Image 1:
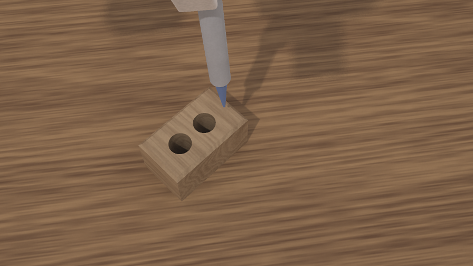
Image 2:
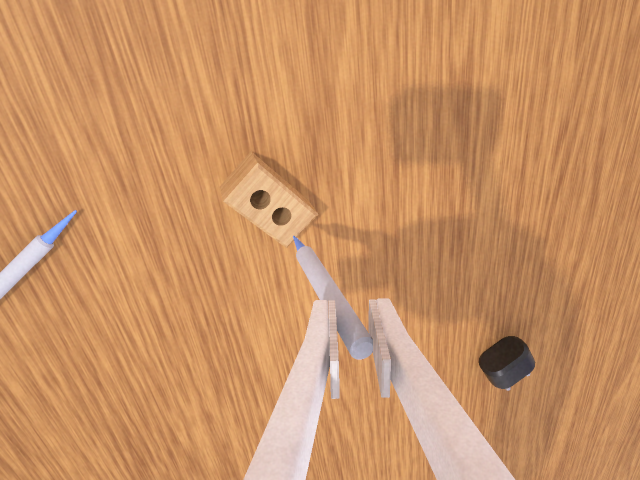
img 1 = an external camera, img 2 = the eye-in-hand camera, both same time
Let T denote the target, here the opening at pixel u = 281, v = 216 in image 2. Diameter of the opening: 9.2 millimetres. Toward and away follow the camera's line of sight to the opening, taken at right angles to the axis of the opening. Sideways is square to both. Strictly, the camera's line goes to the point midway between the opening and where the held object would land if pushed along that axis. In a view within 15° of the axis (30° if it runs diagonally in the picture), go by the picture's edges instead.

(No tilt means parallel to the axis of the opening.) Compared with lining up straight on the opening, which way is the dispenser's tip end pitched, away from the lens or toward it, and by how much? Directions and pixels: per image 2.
Away from the lens, 3.1°
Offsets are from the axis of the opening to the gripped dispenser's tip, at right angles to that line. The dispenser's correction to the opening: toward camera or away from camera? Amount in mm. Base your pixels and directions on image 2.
Toward camera, 9 mm.
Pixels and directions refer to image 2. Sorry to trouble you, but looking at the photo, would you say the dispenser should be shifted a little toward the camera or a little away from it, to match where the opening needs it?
toward
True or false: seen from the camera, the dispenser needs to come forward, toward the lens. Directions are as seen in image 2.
True
